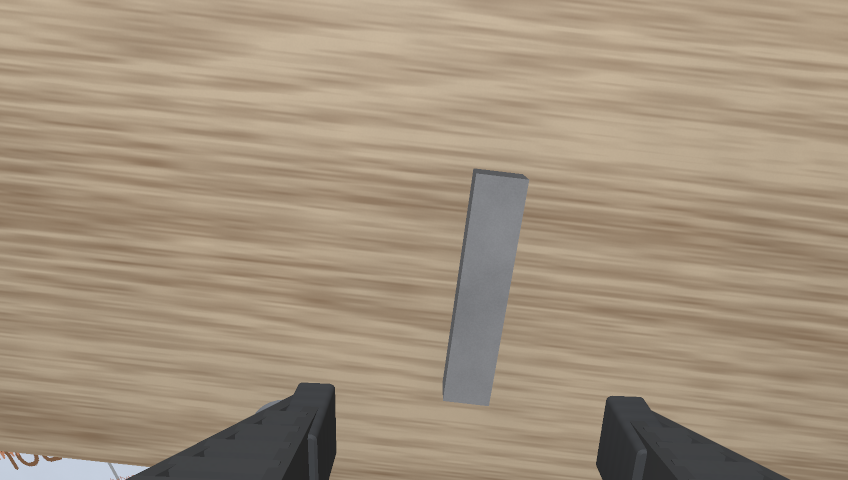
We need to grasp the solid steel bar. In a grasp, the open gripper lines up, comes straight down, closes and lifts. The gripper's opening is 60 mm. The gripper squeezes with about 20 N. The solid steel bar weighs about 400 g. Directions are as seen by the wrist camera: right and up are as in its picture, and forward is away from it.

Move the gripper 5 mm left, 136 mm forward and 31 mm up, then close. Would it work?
No.

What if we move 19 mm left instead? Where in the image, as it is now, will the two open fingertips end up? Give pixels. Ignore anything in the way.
(254, 419) and (517, 431)

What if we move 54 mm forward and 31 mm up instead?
(365, 268) and (541, 275)

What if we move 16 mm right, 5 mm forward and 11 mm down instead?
(406, 457) and (659, 468)

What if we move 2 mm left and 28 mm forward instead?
(347, 383) and (558, 392)

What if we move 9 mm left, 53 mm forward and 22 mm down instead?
(336, 426) and (514, 434)

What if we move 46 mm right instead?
(537, 419) and (802, 431)

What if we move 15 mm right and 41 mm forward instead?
(406, 370) and (599, 378)

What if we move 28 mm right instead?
(458, 419) and (723, 431)
